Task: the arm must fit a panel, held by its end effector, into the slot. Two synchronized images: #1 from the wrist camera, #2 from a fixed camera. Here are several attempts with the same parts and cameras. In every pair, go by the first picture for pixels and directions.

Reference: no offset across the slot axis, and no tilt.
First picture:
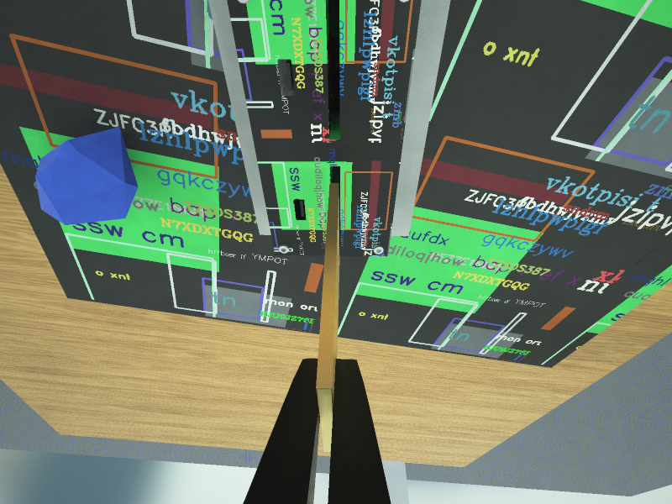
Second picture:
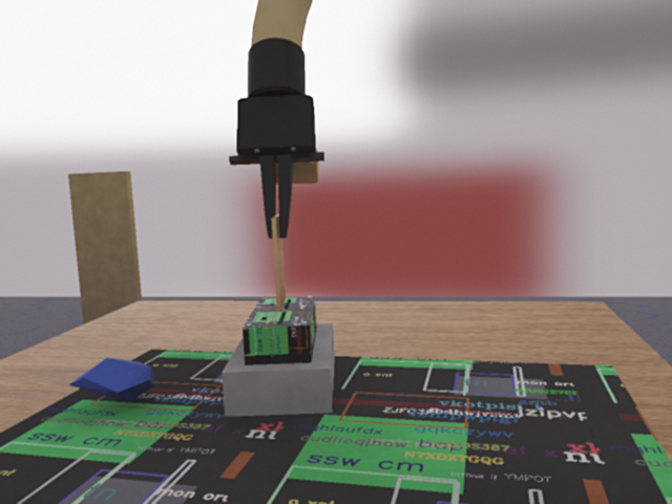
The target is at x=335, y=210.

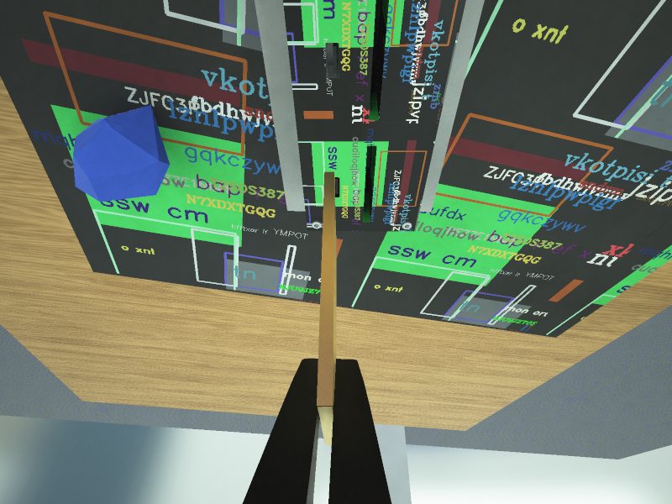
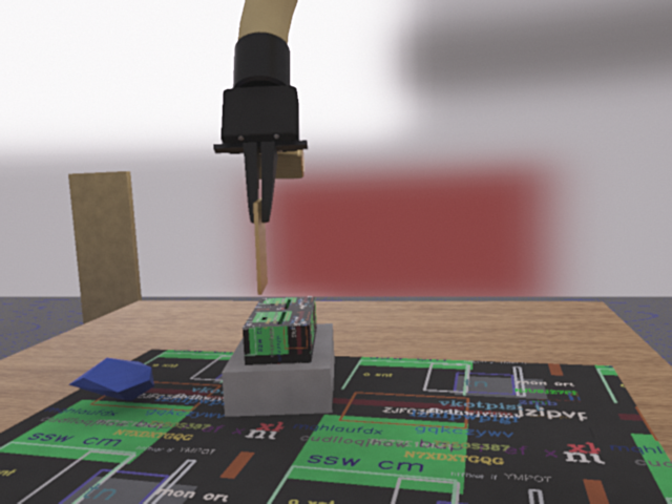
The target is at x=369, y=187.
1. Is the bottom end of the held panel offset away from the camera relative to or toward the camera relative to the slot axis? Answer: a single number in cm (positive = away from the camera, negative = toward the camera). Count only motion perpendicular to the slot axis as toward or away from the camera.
-0.75
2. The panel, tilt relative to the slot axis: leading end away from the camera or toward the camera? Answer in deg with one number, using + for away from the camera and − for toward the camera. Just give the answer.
-3
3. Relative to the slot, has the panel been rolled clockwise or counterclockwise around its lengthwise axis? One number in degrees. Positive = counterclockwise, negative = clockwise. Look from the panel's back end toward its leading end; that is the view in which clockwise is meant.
0
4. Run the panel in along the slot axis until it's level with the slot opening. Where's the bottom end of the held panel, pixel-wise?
x=333, y=175
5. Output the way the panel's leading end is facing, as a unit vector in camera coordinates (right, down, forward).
[0.00, -0.78, 0.62]

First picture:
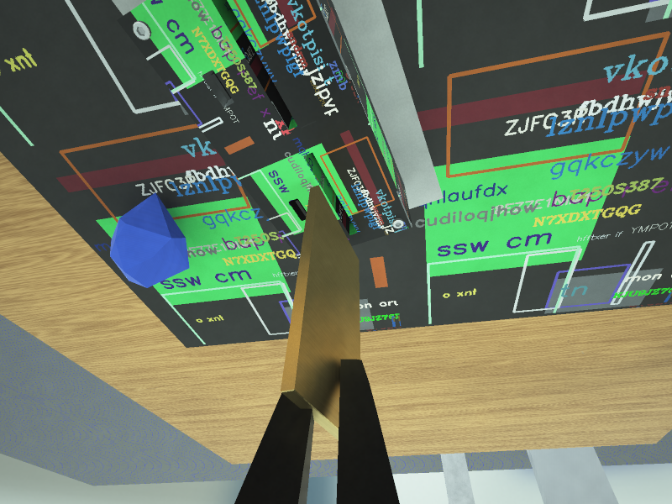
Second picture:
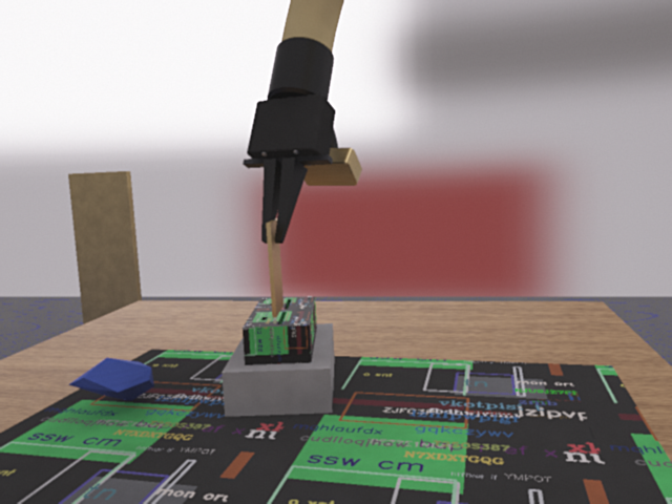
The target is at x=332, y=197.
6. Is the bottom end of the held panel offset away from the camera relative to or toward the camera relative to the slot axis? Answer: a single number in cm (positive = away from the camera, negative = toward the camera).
0.95
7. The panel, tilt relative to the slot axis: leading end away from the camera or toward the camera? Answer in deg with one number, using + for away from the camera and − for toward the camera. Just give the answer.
0
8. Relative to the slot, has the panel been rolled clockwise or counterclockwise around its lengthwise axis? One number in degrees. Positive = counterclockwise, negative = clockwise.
-2
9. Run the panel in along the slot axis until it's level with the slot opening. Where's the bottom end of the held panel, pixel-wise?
x=337, y=214
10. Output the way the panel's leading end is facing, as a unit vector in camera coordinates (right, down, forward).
[0.03, -0.70, 0.71]

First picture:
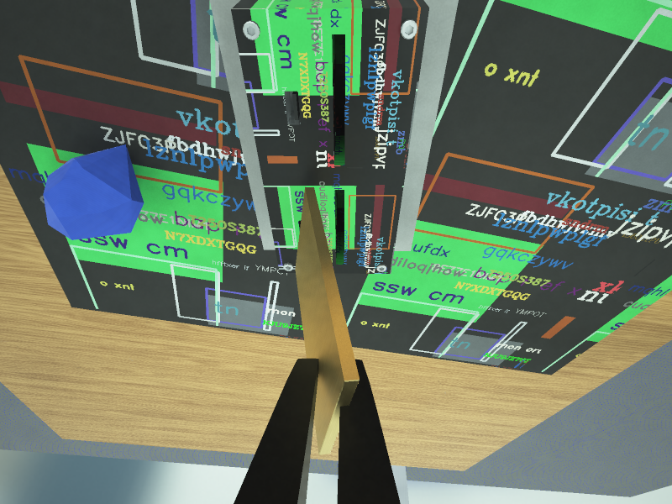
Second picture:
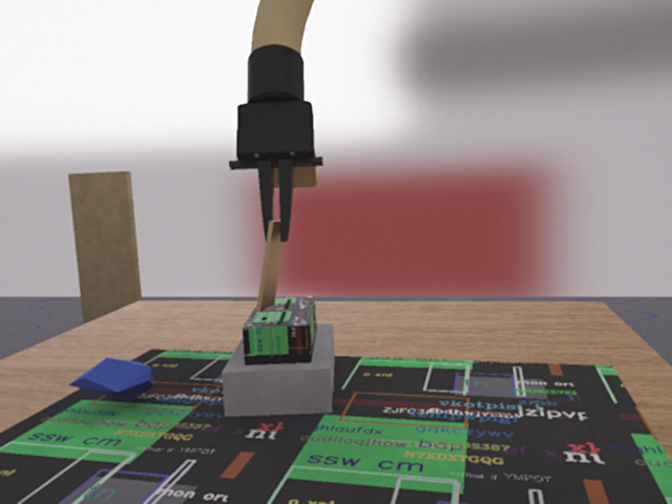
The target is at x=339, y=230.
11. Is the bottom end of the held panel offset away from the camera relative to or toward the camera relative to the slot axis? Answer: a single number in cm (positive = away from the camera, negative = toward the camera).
-0.55
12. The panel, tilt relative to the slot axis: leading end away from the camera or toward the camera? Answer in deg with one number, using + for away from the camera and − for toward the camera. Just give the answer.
3
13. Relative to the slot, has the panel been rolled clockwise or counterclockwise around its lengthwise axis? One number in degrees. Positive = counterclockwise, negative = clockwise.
-10
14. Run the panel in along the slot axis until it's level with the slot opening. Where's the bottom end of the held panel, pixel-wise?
x=305, y=219
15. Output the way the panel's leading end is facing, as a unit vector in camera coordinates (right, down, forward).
[-0.17, -0.67, 0.72]
